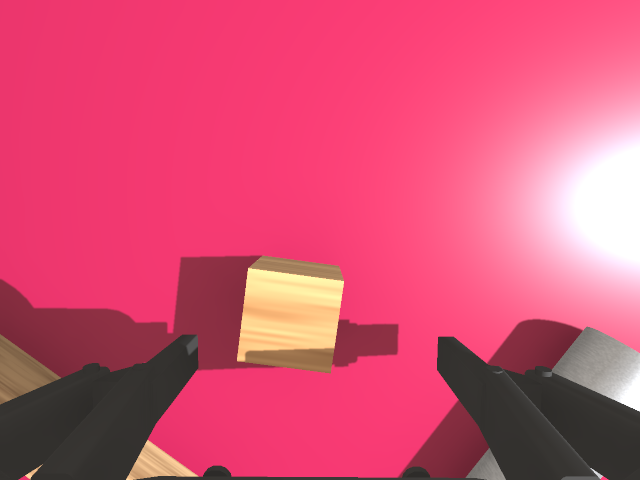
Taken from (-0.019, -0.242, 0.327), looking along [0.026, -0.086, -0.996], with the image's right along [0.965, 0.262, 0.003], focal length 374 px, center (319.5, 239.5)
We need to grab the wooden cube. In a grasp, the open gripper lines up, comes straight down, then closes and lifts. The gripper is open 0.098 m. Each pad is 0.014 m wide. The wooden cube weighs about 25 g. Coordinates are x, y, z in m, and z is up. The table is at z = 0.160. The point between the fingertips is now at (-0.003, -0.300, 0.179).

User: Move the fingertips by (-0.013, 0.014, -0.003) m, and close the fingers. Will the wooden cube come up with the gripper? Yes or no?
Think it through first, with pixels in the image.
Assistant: Open fingertips: (177, 310) and (414, 311)
Their height above the table: 0.016 m
Way in: clear.
The fingers overlap it by 0.019 m from their tips.
Width at the pads: 0.036 m
Once gripped, the pads press on it about 5° from head-on.
Weight: about 25 g
Center of mass: (293, 308), 0.002 m horizontally from the middle of where it's gripped
The pads can hold that.
Answer: Yes

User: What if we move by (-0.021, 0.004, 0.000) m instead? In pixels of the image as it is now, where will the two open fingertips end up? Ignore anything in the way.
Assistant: (149, 328) and (390, 330)

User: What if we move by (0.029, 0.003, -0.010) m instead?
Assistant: (271, 354) and (495, 355)
